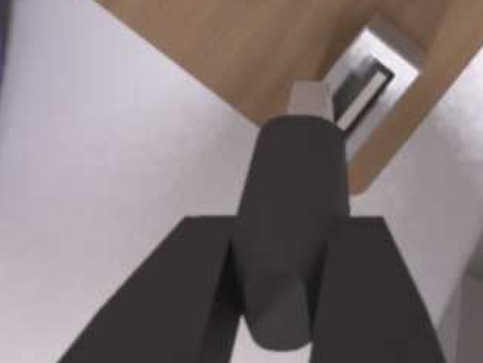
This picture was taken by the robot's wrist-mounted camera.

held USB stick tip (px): (315, 124)
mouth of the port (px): (355, 98)
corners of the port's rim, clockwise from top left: (368, 52), (397, 74), (342, 143), (314, 121)
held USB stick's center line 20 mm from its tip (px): (297, 215)
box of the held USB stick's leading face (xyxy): [293, 81, 337, 165]
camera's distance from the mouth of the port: 18.8 cm
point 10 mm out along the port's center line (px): (347, 111)
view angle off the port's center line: 12°

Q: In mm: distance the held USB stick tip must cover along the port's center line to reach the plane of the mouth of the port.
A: Unclear when looking along the axis: roughly 4 to 24 mm. A look from the side would settle it.
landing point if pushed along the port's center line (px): (334, 95)

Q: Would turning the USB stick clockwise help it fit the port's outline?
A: Yes.

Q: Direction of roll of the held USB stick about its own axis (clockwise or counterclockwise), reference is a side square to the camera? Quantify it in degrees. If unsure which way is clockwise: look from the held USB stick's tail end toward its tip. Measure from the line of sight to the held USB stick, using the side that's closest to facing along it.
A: 14° counterclockwise

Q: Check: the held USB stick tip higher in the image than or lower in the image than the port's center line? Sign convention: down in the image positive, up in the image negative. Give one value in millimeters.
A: 0

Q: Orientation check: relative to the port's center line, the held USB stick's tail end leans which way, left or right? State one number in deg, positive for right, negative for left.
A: 0

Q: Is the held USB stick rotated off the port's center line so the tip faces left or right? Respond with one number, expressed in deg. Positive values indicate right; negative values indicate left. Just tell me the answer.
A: 0

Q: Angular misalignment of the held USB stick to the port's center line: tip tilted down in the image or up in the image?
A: up

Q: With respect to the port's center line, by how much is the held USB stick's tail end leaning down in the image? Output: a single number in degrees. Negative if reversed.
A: 19
